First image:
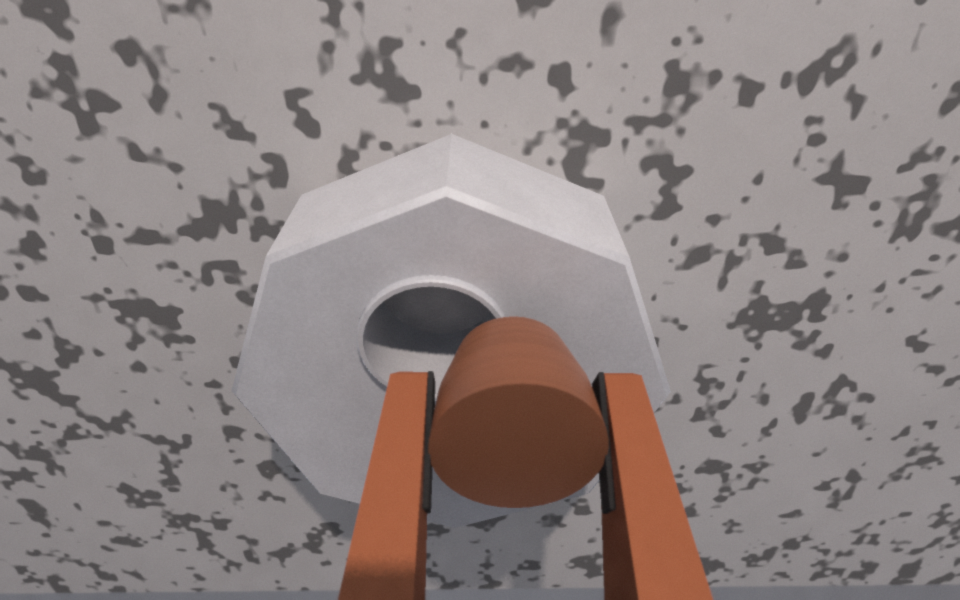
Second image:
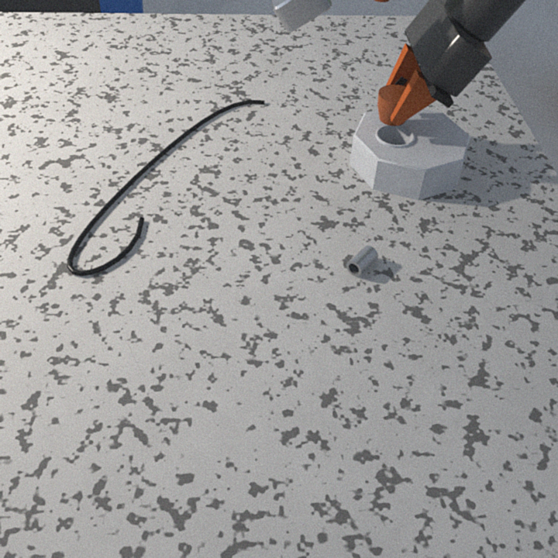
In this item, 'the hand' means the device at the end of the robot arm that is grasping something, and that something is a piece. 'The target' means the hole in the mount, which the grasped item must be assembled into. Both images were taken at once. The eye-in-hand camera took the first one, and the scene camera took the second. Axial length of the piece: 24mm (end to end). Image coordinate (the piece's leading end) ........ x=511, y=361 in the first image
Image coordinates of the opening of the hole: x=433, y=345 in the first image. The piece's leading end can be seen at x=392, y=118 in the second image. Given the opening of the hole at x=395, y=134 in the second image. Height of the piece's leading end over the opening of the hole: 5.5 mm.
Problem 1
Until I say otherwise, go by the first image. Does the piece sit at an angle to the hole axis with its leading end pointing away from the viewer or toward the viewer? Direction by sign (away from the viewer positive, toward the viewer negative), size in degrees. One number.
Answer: 0

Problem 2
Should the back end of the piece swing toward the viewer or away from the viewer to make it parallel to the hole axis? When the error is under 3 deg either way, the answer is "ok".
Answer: ok

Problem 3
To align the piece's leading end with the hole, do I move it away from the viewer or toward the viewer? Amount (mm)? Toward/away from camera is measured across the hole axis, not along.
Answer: Away, 0.4 mm
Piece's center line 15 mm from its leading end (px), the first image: x=515, y=413
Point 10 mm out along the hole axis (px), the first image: x=430, y=376
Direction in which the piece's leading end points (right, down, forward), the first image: [0.00, -0.56, 0.83]
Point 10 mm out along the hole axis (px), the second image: x=397, y=124
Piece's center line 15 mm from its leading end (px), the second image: x=395, y=103
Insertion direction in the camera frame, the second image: [-0.05, 0.71, 0.70]
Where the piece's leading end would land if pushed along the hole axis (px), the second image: x=391, y=124
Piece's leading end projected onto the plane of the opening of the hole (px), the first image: x=510, y=344

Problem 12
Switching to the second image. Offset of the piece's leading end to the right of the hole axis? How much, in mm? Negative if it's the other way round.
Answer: -4.9

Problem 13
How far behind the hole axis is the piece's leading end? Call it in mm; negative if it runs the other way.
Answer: +15.7

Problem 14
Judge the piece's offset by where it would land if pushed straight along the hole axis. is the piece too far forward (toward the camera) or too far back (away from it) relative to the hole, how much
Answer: too far back, 15.7 mm
